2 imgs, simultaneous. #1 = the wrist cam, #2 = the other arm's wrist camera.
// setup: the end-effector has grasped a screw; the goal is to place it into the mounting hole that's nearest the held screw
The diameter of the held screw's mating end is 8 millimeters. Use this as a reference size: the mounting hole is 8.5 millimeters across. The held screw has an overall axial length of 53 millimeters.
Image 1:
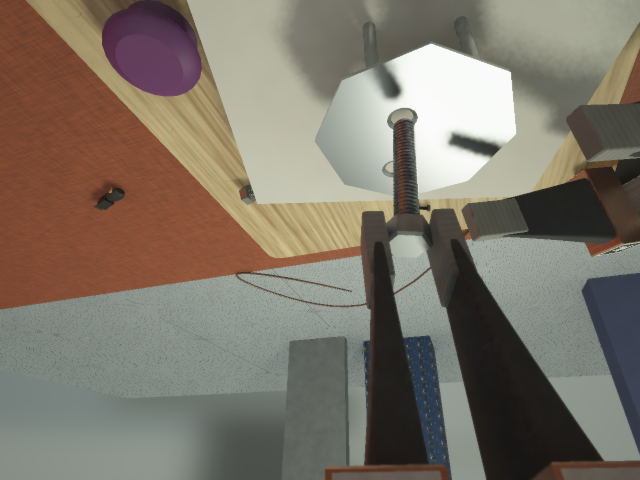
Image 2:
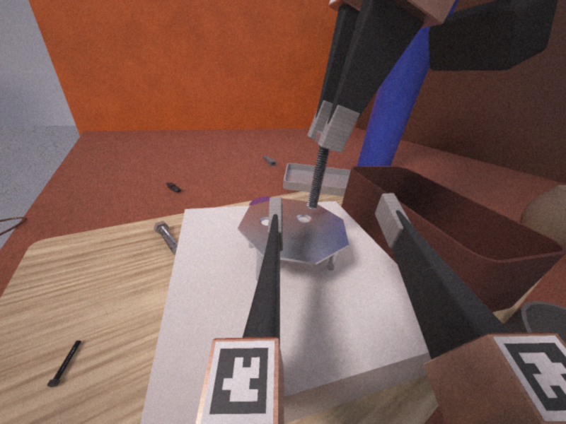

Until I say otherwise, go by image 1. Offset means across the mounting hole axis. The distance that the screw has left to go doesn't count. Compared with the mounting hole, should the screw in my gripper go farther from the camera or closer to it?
It should go farther from the camera.
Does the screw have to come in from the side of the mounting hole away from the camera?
No
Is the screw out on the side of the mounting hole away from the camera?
No
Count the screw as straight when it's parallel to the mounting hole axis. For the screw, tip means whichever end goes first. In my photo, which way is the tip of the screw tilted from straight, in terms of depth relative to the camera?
Away from the camera
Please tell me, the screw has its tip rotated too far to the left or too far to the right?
Too far to the right.
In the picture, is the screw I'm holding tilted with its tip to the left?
No
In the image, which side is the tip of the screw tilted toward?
Right
